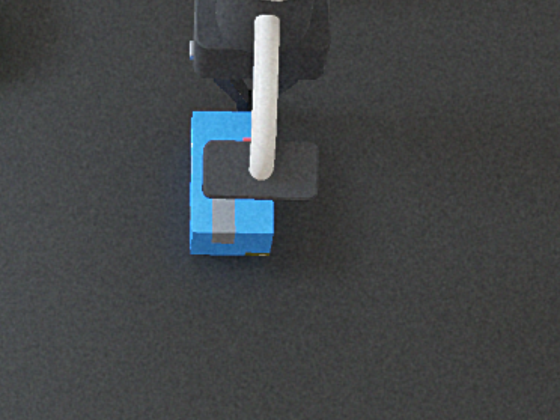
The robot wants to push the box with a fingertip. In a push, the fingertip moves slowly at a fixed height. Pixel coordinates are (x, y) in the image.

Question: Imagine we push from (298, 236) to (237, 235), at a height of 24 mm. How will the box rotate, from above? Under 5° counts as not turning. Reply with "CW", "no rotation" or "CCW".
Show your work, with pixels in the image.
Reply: In the image, it goes mostly left.
The center of mass is at (230, 183). Projected to the push's height, it's at (231, 179).
The push's line passes below the center of mass.
Pushing left, below the center of mass, turns it clockwise.
Answer: CW
